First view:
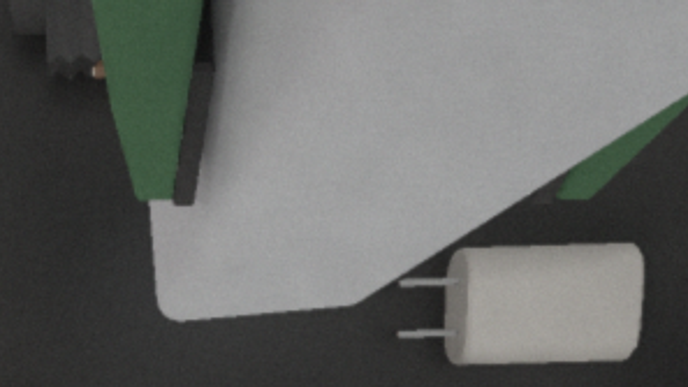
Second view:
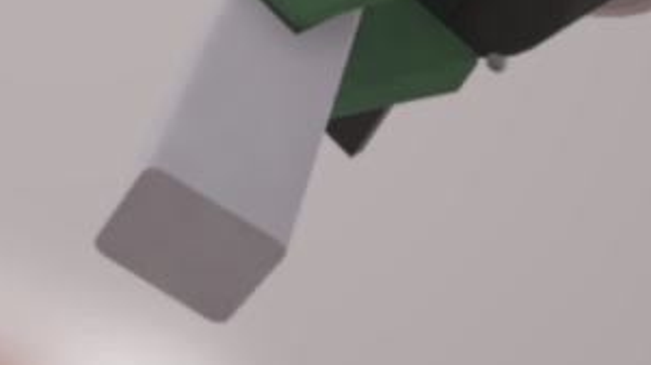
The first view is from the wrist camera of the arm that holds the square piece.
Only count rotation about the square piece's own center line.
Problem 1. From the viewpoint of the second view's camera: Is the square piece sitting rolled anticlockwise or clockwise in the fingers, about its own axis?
clockwise
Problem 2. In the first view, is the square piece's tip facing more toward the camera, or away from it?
away
